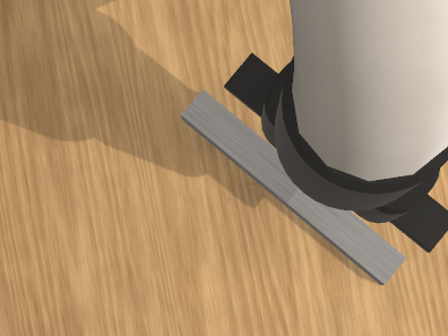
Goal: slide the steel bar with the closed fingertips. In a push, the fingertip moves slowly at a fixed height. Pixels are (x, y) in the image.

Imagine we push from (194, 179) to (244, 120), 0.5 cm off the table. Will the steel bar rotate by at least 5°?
Yes.
